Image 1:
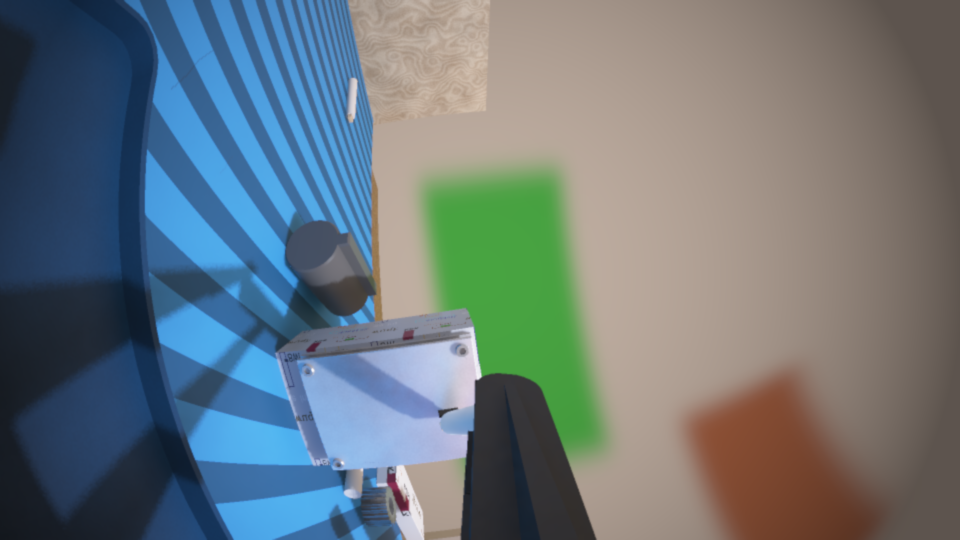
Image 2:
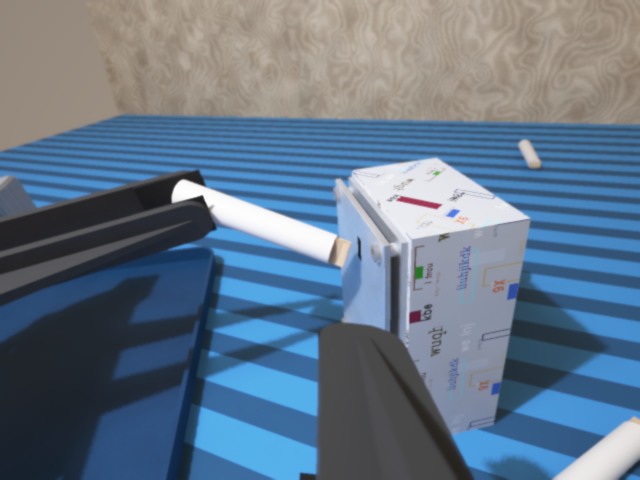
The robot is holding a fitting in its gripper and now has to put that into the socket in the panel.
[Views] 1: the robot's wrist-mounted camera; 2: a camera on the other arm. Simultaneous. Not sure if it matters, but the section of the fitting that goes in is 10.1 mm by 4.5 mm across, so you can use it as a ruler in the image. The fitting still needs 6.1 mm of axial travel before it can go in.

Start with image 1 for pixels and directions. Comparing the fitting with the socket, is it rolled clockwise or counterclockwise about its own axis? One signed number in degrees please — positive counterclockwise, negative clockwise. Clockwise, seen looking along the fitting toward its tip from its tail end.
8
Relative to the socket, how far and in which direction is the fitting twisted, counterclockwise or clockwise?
It's twisted 8° counterclockwise.
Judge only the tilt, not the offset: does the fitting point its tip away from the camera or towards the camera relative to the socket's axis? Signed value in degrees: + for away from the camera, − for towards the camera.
32
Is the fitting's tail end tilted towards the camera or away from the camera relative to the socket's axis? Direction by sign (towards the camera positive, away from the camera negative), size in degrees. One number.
32
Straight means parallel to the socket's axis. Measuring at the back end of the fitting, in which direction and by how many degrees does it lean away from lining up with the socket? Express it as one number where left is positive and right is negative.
-14°
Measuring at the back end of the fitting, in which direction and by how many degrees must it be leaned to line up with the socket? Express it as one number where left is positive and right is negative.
+14°
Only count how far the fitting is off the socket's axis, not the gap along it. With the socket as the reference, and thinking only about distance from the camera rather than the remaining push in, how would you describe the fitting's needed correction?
Closer to the camera
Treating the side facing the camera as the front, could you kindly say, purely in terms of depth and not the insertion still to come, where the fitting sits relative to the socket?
Behind it
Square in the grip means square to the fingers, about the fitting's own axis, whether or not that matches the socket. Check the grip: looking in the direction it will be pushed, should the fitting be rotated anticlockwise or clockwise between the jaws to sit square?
It should be rotated clockwise between the jaws.
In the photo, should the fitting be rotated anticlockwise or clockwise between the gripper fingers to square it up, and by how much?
It should be rotated 18° clockwise between the fingers.
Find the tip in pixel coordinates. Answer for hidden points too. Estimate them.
[449, 423]
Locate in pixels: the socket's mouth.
[448, 412]
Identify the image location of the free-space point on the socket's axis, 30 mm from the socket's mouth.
[451, 445]
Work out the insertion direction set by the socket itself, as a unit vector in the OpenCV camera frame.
[-0.11, -0.13, 0.99]
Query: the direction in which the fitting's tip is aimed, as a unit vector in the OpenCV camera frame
[-0.31, 0.41, 0.86]
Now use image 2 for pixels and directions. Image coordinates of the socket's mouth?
[359, 248]
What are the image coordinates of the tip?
[347, 254]
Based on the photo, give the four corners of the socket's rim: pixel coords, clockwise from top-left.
[357, 235], [360, 240], [361, 261], [358, 256]
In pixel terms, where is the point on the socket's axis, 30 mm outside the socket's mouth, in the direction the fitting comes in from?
[288, 260]
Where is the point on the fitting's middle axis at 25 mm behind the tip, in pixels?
[291, 234]
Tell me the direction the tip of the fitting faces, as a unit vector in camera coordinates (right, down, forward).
[0.93, 0.34, -0.17]
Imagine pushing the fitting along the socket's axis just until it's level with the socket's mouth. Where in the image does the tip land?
[361, 252]
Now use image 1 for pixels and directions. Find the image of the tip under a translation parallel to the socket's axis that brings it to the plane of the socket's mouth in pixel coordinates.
[449, 417]
